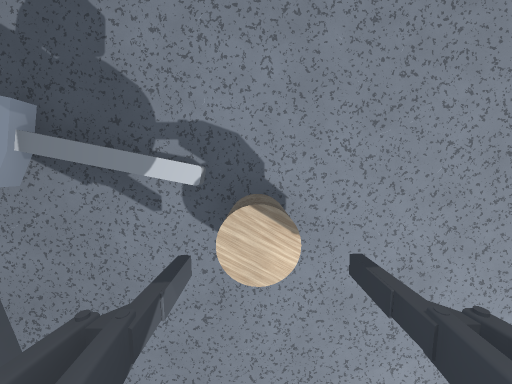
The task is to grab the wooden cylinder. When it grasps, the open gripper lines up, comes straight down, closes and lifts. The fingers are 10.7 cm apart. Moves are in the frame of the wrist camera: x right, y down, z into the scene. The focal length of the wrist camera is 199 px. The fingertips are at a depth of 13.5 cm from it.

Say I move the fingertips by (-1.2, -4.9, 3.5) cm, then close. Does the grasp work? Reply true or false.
false

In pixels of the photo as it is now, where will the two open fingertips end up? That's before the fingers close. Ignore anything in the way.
(191, 193) and (316, 192)

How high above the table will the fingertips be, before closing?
2.7 cm

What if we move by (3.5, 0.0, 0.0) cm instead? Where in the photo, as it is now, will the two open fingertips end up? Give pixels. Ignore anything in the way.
(243, 265) and (400, 263)

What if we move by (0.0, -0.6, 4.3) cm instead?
(207, 240) and (326, 239)
